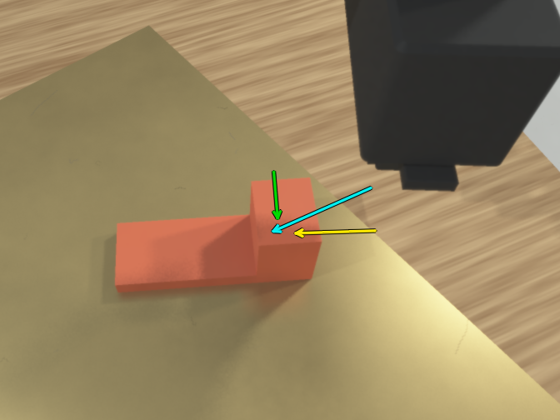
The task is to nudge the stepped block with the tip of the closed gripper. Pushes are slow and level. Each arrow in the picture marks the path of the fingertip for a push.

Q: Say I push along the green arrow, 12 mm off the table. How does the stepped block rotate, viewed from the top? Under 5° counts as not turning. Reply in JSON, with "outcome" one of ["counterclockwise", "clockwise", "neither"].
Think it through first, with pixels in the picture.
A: The push goes from (273, 171) to (277, 218).
In the picture, it goes mostly down.
The center of mass is at (247, 238).
The push's line passes right of the center of mass.
Pushing down, right of the center of mass, turns it clockwise.
Answer: {"outcome": "clockwise"}
